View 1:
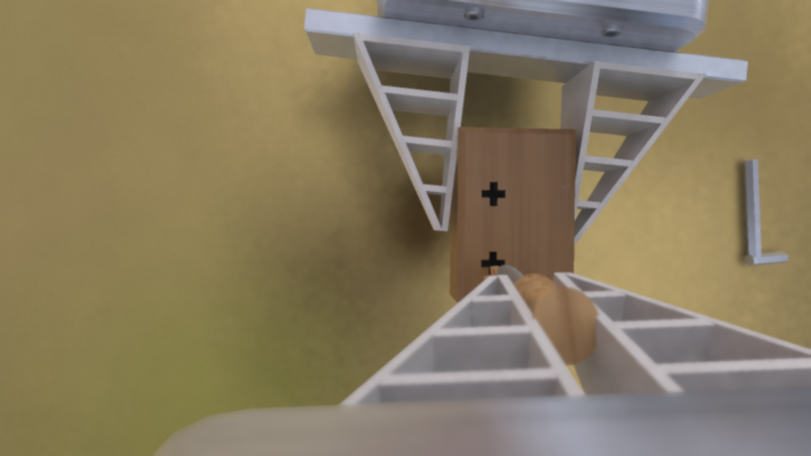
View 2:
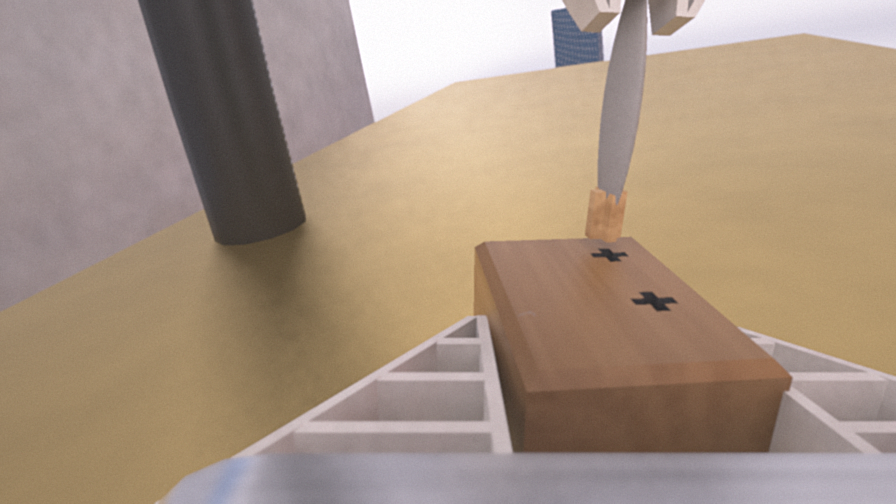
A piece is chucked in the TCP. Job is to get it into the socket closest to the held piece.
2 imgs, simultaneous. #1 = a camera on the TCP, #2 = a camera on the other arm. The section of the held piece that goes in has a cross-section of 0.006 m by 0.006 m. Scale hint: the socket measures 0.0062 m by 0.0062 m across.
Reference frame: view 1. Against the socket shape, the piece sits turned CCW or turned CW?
CCW
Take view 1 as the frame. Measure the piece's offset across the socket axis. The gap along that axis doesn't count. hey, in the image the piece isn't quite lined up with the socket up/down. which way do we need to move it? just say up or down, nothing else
up
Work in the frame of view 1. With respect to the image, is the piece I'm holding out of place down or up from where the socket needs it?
down
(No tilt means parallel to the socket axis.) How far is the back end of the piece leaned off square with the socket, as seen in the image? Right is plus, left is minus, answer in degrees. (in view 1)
-2.2°
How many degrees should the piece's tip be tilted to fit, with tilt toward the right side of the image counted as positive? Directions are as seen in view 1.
-2.2°
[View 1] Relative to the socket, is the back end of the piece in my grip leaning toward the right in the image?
No
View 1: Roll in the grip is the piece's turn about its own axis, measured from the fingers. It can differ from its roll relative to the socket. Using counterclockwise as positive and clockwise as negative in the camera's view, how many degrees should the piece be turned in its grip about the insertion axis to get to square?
-6.6°
